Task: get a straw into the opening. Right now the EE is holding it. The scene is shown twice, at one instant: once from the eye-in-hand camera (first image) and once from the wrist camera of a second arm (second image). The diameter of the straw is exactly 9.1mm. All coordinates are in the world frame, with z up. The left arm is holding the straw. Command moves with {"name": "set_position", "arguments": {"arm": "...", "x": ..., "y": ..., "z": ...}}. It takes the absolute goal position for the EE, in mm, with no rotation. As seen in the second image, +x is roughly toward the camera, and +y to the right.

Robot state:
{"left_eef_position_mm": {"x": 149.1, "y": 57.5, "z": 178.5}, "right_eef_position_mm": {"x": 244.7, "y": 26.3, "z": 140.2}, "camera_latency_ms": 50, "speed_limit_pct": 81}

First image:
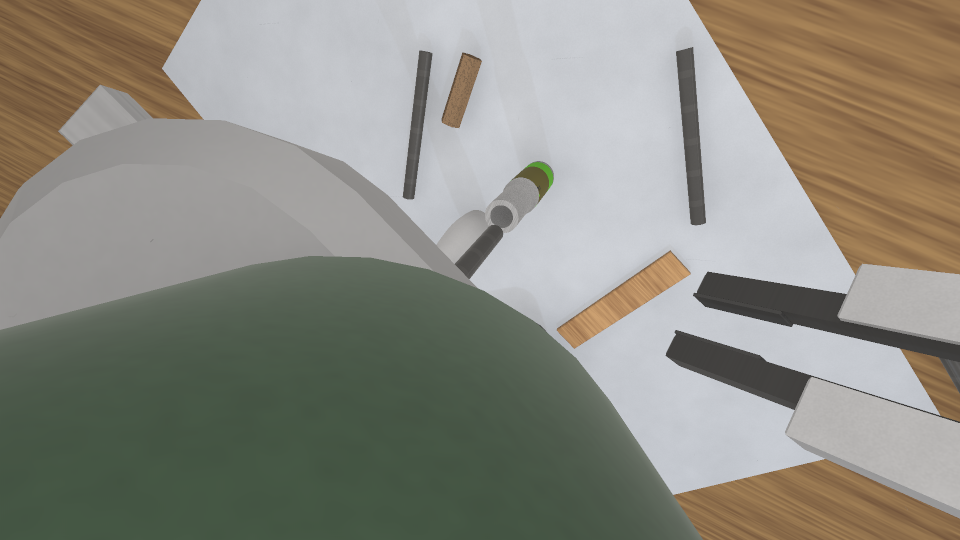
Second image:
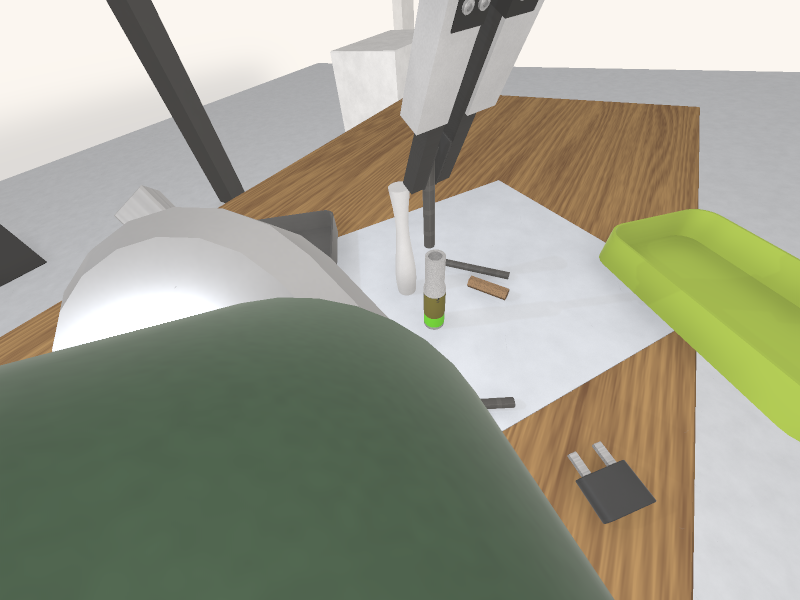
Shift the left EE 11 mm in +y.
{"name": "set_position", "arguments": {"arm": "left", "x": 149.1, "y": 68.5, "z": 178.5}}
